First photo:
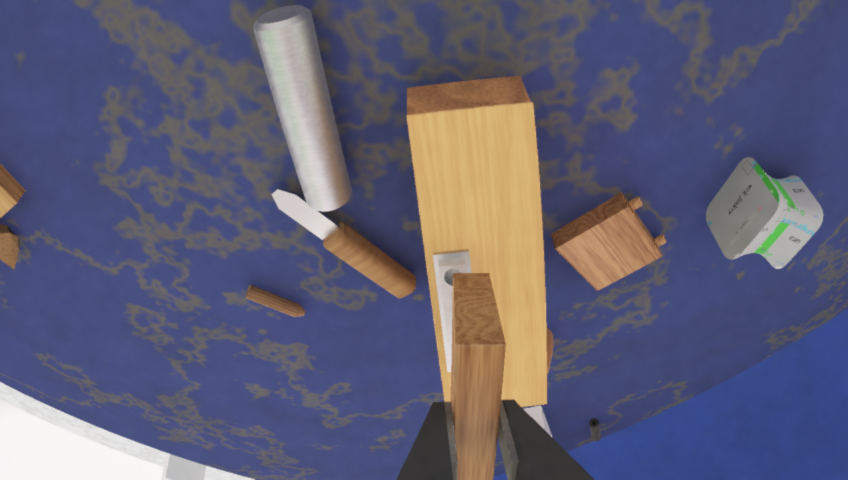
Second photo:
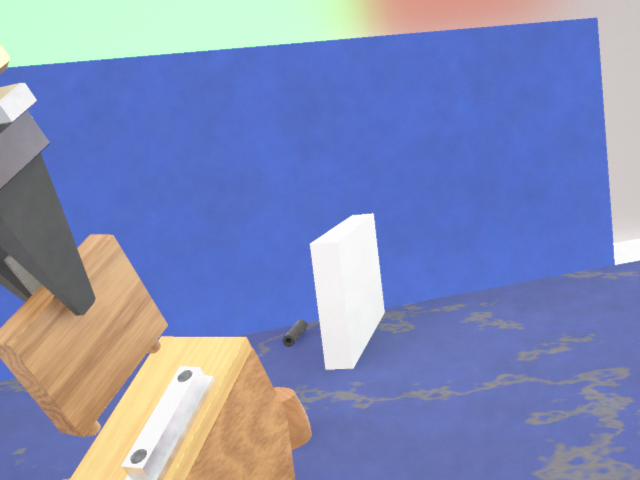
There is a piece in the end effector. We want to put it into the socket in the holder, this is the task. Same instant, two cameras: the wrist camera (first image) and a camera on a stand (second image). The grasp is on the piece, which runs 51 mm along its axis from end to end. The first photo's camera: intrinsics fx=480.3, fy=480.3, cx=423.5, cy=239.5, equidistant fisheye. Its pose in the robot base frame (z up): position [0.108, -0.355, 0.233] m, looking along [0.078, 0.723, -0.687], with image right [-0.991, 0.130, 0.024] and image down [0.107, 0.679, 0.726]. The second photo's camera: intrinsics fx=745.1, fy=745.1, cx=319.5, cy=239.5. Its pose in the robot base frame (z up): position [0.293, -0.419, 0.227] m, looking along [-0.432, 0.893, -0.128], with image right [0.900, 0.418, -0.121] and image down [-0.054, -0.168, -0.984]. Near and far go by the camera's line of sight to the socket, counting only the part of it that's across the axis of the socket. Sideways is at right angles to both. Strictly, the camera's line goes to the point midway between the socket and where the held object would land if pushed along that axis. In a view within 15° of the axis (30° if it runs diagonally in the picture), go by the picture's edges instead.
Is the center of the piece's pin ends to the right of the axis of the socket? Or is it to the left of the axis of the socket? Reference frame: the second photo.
Left
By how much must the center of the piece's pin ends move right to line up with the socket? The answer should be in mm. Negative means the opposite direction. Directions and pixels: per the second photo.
5.8
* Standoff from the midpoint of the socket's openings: 20.0 mm
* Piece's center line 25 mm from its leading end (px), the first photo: (471, 378)
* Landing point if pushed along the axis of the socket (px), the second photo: (149, 423)
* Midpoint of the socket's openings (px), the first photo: (458, 324)
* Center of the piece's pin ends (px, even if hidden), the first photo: (467, 338)
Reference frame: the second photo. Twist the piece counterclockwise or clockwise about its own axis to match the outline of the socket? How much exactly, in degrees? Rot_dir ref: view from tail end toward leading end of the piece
7 deg counterclockwise
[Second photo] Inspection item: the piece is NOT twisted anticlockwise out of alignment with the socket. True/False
True
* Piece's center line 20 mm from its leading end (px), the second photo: (99, 350)
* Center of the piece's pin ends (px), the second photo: (126, 388)
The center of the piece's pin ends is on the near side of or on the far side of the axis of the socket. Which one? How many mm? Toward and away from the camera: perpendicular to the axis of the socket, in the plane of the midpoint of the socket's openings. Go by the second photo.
0.5 mm to the near side
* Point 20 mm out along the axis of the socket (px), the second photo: (139, 378)
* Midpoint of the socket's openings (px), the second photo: (162, 413)
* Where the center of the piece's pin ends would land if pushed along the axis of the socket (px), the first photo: (465, 312)
